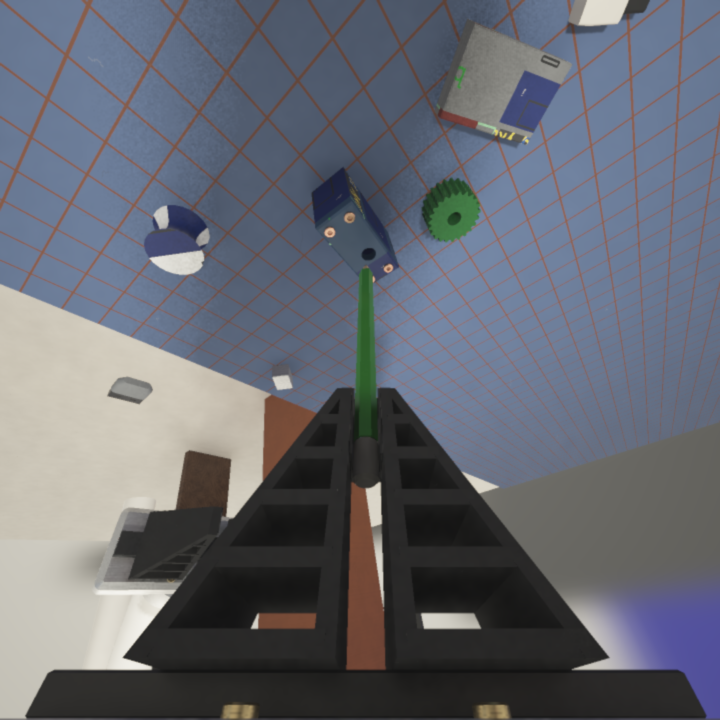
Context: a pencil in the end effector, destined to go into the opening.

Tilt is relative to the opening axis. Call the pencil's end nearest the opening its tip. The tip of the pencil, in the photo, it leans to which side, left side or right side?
right

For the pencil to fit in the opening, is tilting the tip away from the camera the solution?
No

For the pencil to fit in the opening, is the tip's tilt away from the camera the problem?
Yes

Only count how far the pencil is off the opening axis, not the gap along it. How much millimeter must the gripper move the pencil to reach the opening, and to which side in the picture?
3.1 mm to the right
